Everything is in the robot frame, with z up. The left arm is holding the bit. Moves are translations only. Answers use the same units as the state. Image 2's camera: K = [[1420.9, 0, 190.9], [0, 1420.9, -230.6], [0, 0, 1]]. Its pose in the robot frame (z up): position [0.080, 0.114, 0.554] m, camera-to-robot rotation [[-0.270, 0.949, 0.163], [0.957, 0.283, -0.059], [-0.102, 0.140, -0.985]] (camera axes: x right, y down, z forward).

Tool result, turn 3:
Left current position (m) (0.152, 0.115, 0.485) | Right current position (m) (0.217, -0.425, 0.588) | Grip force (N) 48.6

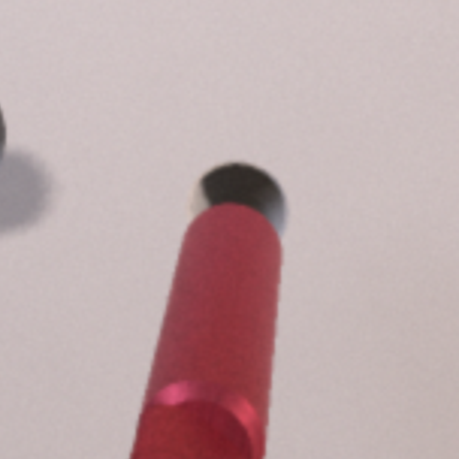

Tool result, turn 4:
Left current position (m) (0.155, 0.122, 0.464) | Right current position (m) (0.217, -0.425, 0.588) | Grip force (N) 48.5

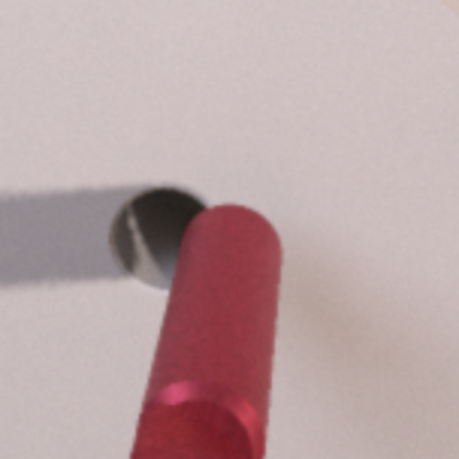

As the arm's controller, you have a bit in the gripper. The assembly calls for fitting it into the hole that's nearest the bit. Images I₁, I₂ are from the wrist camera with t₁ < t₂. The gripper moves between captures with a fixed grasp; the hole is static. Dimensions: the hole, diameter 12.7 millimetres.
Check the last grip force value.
48.5 N
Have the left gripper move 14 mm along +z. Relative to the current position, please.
(0.000, 0.000, 0.014)
